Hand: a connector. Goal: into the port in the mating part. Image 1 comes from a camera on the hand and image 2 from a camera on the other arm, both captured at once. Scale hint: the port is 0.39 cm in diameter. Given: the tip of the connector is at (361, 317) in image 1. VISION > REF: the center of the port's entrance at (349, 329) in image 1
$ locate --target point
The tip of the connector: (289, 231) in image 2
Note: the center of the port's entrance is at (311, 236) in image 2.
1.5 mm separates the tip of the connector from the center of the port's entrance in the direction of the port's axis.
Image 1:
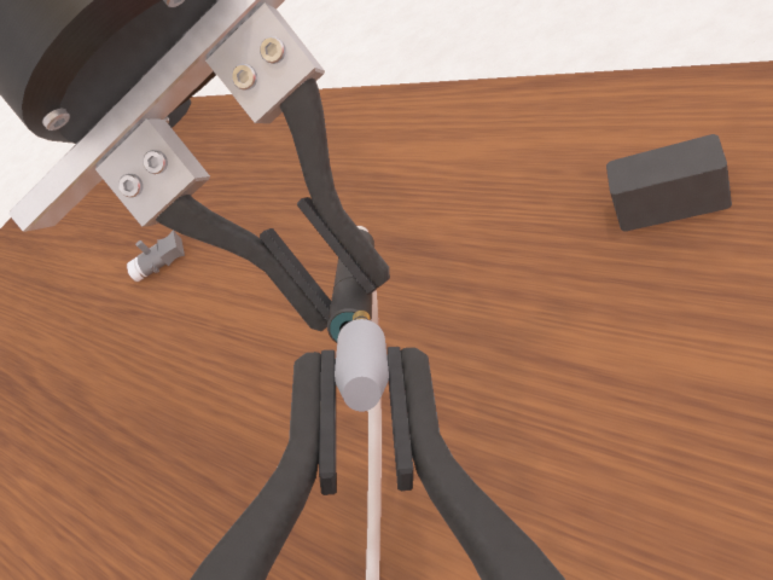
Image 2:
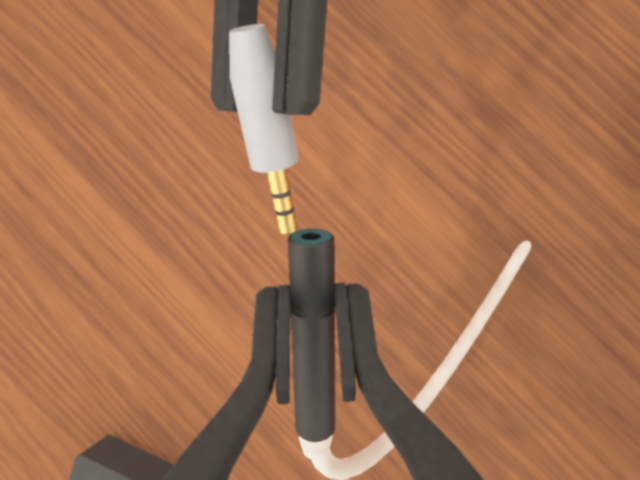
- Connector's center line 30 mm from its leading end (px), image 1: (361, 376)
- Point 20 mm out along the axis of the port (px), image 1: (343, 383)
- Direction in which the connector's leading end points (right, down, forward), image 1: [-0.03, -0.27, 0.96]
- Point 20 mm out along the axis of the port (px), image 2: (308, 131)
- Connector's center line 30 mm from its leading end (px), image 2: (255, 70)
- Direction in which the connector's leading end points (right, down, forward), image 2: [0.16, 0.86, 0.49]
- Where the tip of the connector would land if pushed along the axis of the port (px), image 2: (289, 238)
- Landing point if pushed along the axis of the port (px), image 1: (361, 314)

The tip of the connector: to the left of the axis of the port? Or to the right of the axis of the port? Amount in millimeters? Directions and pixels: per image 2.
Left, 4.1 mm

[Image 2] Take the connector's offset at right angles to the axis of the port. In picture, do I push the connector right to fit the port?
Yes

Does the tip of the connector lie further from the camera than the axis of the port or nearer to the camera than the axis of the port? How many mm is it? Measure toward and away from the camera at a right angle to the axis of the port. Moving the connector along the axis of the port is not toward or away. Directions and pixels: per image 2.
Nearer, 0.8 mm

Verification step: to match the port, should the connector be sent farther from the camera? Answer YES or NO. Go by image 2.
YES

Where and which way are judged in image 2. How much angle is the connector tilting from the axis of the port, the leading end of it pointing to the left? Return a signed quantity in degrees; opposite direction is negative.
-8

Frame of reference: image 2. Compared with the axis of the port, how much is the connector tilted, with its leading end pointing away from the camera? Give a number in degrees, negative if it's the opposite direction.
6

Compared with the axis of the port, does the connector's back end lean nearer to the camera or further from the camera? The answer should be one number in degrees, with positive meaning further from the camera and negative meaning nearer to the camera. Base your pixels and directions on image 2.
-6

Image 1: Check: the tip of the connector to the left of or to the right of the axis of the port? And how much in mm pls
Right, 2.3 mm

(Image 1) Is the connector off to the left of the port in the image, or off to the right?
It's off to the right.

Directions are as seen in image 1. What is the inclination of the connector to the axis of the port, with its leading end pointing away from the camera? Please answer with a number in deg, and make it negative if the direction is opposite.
10
